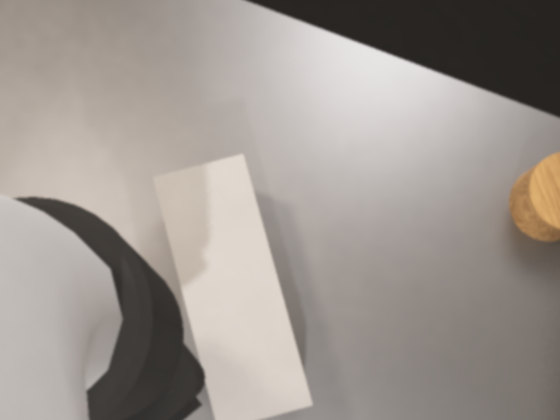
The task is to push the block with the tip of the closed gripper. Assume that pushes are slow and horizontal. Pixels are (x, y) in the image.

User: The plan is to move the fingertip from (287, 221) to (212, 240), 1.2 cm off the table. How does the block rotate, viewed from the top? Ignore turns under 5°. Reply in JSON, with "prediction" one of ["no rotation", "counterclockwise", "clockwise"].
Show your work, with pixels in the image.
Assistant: In the image, it goes mostly left.
The center of mass is at (232, 295). Projected to the push's height, it's at (233, 299).
The push's line passes above the center of mass.
Pushing left, above the center of mass, turns it counterclockwise.
Answer: {"prediction": "counterclockwise"}
